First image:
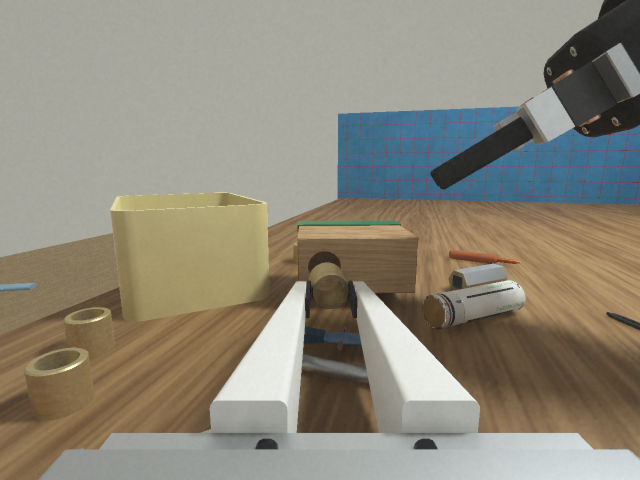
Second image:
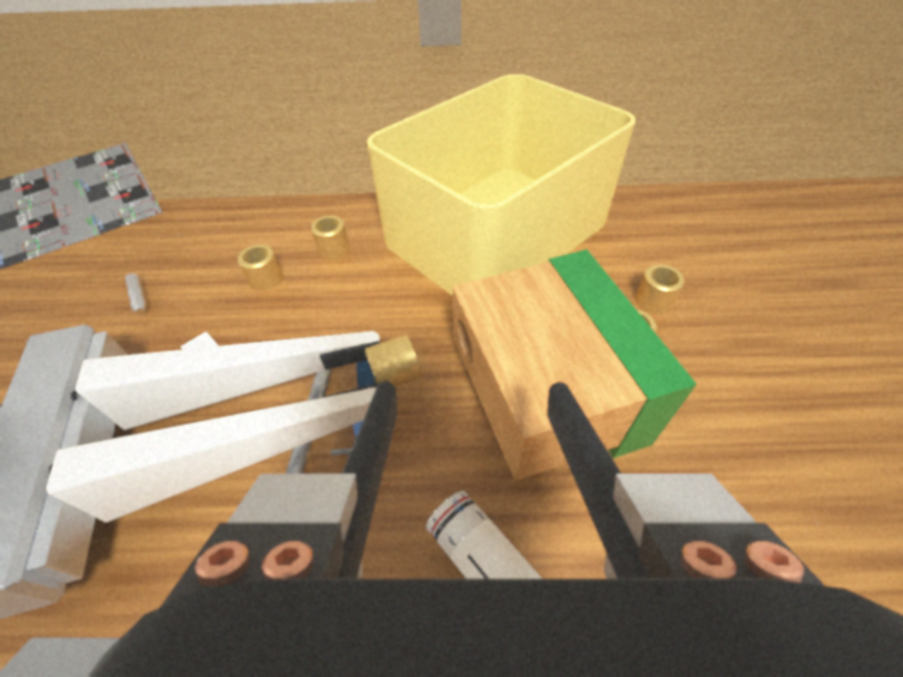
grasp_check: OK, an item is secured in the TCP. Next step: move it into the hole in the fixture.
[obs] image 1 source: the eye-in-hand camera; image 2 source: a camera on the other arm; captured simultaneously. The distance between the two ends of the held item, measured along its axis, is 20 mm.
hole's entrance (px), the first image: [324, 267]
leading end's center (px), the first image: [326, 279]
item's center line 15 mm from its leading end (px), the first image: [329, 288]
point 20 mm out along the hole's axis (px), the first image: [326, 276]
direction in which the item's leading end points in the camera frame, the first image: [-0.11, -0.25, 0.96]
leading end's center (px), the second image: [413, 355]
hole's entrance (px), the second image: [465, 341]
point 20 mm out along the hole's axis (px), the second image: [424, 352]
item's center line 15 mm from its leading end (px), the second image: [383, 367]
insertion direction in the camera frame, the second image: [0.95, -0.26, 0.18]
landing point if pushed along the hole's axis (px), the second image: [464, 341]
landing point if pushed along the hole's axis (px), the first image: [324, 267]

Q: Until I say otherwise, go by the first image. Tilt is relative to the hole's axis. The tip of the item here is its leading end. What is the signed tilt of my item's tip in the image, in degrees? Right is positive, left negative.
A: -3.7°

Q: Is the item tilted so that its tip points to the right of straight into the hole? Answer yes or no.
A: no

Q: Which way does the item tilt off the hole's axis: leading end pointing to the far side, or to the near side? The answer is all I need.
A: near side

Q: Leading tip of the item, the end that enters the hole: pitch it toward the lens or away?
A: Away

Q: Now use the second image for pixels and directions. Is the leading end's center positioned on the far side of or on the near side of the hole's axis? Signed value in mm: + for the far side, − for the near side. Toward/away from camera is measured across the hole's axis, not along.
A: +0.3
